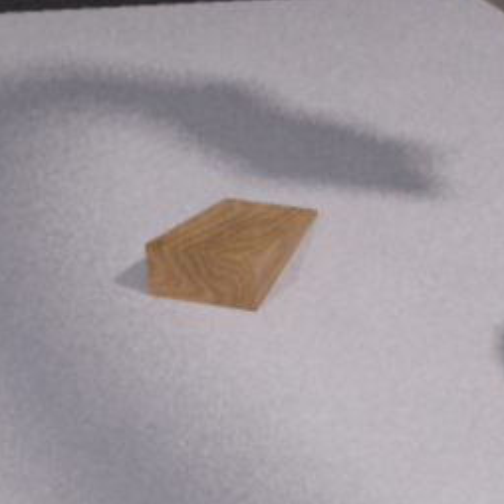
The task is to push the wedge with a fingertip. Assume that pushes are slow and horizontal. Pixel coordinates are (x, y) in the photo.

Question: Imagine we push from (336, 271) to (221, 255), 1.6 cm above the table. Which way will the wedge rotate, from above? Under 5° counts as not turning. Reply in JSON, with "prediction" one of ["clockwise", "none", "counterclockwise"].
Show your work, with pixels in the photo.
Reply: In the photo, it goes mostly left.
The center of mass is at (229, 248). Projected to the push's height, it's at (229, 233).
The push's line passes below the center of mass.
Pushing left, below the center of mass, turns it clockwise.
Answer: {"prediction": "clockwise"}
